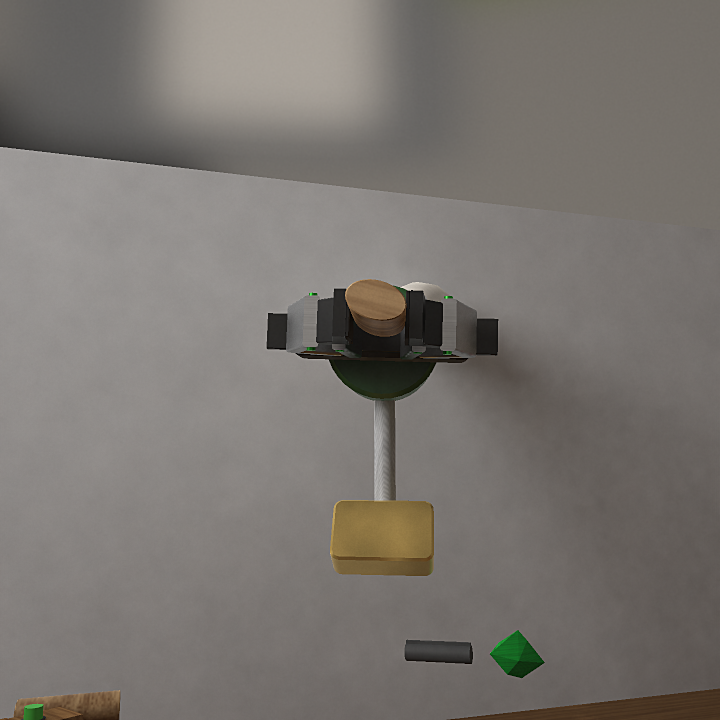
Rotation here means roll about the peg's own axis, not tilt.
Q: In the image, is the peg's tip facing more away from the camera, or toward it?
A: Toward
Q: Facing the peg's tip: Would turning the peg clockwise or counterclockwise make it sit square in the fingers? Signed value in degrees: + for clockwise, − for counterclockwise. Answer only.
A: -13.9
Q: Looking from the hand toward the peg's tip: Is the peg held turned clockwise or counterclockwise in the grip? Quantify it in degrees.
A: Counterclockwise, 13.9°
